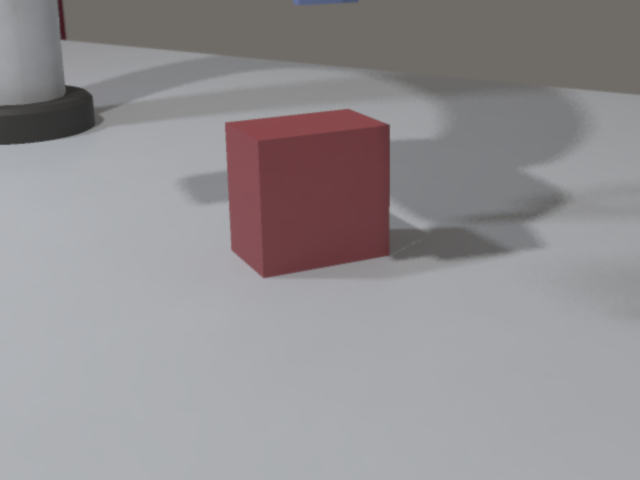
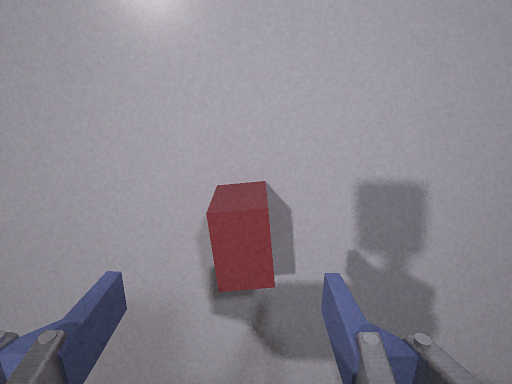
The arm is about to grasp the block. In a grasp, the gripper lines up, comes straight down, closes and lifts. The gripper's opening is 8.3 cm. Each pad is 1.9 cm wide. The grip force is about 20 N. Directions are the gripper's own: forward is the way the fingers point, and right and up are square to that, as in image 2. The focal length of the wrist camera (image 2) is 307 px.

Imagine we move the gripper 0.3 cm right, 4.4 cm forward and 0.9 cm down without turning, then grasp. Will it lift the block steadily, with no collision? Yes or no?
No

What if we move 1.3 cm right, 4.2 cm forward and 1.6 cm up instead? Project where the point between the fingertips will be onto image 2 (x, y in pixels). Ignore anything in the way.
(255, 216)

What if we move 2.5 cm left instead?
(162, 291)

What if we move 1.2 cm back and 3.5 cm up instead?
(216, 228)
